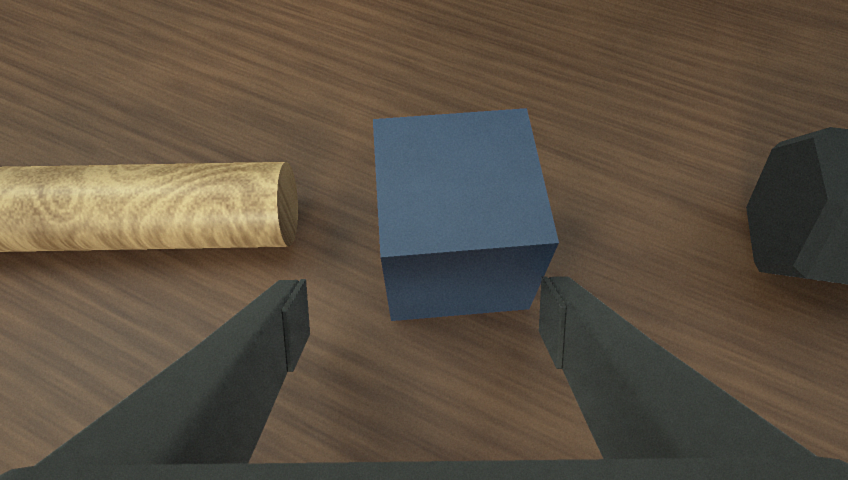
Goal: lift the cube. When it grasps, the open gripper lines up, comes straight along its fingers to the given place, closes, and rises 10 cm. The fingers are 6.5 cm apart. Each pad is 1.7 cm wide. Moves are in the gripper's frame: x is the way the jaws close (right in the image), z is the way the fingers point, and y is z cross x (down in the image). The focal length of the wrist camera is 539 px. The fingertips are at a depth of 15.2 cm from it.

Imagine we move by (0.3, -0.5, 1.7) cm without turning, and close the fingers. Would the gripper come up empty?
No.
